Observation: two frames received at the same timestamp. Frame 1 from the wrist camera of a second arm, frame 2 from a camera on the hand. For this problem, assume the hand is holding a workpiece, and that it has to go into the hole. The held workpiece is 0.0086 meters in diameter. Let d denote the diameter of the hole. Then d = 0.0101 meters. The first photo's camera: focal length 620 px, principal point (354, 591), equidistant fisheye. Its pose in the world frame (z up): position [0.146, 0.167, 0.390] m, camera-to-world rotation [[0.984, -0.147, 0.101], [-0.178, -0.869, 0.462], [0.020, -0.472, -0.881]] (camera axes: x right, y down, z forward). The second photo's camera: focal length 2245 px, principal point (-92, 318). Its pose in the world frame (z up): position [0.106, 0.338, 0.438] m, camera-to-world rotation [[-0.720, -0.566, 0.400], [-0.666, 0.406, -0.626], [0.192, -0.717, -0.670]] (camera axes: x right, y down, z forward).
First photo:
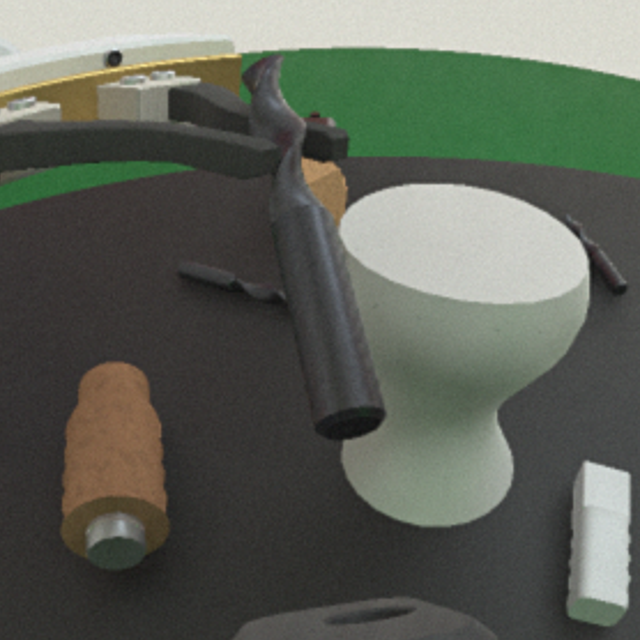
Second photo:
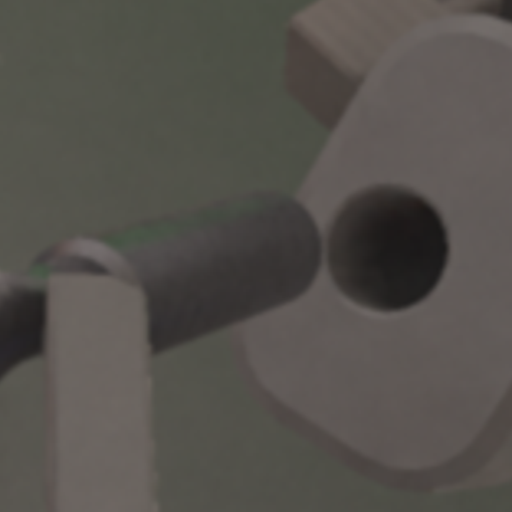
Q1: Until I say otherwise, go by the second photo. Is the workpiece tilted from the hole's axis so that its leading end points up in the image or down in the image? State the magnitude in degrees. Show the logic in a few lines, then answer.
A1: Leading end at (270, 247)
30 mm back along its center line: (89, 305)
If it were straight, that would be at (117, 208)
The difference has a component of 102.0 px down in the image
At about 16.34 px/mm, that's 102.0 / 16.34 = 6.2 mm
Its rear end leans asin(6.2 / 30) = 12° that way, so its leading end points up in the image
Answer: 12° up

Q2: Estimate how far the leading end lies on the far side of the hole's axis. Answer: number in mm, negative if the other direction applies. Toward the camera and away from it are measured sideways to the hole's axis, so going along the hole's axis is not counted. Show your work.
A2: The second photo: leading end at (270, 247), hole at (385, 250)
The first photo: leading end at (352, 429), hole at (368, 615)
Let g be the gap along the axis, d the offset away from the second photo's camera, and s the offset downward in the second photo
s ≈ 2.1 mm
In the second photo it looks 7.9 mm out along the axis: 0.27 g + 0.96 d - 0.02 s = 7.9
In the first photo it looks 21.5 mm out along the axis: 0.99 g + 0.06 d + 0.12 s = 21.5
Solving: g = 21.3 mm, d = 2.3 mm
Answer: 2.3

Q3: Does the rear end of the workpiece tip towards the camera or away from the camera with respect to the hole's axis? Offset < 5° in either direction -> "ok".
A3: ok

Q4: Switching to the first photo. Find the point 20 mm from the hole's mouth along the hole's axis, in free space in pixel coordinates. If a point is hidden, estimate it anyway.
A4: (343, 437)

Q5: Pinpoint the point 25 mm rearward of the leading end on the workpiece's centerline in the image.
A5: (311, 259)

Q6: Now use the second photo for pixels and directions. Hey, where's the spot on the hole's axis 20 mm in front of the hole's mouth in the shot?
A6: (312, 228)

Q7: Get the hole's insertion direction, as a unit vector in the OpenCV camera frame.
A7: [0.45, 0.05, 0.89]

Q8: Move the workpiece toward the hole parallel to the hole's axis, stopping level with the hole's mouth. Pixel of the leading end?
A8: (351, 267)

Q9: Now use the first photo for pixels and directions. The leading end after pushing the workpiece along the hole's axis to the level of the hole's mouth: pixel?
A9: (377, 610)
